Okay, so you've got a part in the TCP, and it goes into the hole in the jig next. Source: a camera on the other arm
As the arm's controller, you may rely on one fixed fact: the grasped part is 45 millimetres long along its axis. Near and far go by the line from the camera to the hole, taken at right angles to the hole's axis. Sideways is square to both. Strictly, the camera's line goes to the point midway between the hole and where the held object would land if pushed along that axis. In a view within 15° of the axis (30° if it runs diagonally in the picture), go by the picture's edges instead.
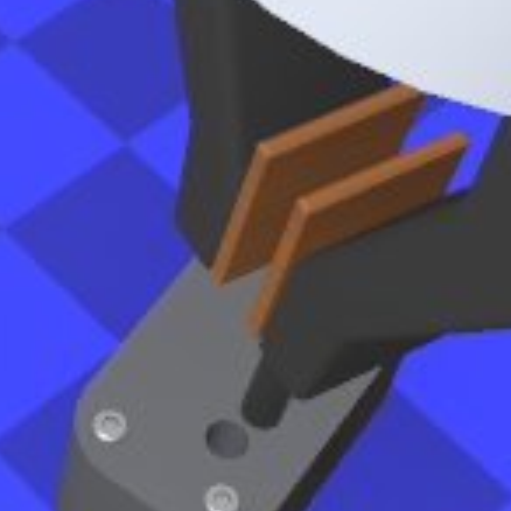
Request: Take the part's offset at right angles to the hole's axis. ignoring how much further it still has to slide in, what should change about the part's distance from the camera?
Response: make it closer
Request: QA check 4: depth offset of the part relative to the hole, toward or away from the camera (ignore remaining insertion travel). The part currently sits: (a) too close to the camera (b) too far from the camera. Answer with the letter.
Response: b
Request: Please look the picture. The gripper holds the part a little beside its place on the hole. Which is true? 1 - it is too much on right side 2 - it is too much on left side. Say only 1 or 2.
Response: 1
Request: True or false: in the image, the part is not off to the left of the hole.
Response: True
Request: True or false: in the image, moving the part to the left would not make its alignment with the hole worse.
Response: True
